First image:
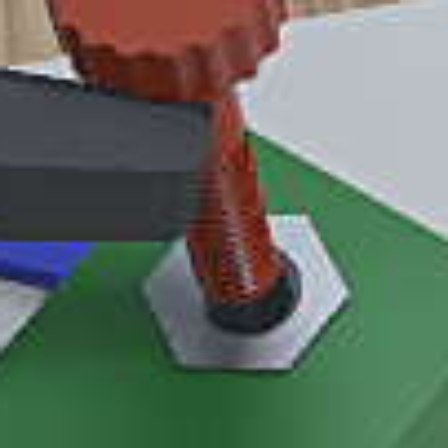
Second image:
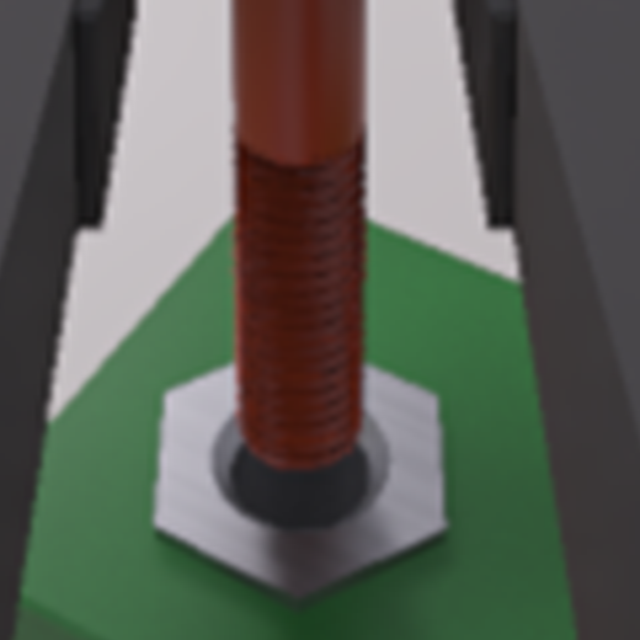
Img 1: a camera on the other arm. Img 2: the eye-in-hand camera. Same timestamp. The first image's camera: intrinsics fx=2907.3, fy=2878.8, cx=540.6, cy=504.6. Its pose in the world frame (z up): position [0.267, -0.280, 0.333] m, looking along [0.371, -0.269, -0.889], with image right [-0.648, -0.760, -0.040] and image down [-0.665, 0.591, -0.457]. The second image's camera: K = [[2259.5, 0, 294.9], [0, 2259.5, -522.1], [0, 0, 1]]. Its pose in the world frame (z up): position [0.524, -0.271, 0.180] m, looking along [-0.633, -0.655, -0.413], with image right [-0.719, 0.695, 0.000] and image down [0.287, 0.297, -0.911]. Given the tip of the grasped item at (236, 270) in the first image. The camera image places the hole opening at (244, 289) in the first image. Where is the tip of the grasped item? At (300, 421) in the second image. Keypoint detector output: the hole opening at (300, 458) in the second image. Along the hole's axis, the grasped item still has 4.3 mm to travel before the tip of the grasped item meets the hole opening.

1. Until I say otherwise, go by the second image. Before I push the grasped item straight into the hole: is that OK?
Yes. It's lined up and straight, so push it straight in.
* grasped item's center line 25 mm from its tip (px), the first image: (206, 150)
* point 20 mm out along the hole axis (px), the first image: (221, 197)
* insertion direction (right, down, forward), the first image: [0.04, 0.46, 0.89]
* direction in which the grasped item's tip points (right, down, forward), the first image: [0.04, 0.46, 0.89]
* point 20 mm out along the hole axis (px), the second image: (300, 259)
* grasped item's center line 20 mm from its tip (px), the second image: (299, 218)
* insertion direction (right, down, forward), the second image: [0.00, 0.91, 0.41]
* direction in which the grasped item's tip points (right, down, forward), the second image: [0.00, 0.91, 0.41]
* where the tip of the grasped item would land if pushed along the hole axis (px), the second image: (300, 462)
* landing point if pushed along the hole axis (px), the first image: (241, 289)
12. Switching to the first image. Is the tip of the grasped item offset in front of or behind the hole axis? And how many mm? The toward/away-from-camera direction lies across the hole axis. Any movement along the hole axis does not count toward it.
0.1 mm behind
